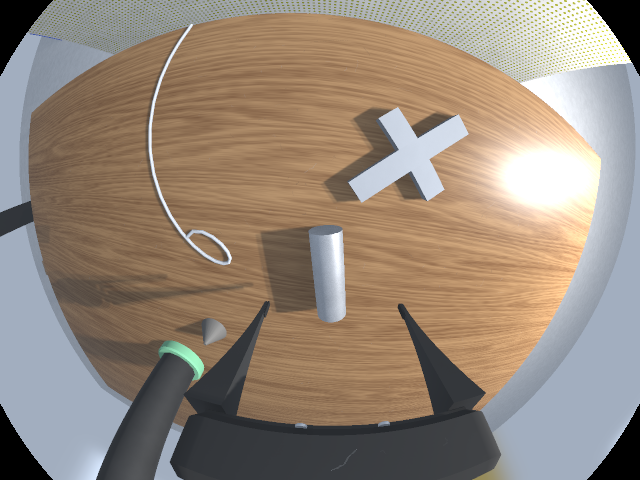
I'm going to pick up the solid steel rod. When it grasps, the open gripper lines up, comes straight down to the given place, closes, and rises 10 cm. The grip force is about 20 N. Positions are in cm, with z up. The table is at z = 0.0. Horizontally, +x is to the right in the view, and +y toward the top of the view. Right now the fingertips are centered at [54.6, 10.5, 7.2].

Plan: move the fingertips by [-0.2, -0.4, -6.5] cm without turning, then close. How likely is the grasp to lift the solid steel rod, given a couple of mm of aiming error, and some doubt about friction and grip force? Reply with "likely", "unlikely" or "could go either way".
likely
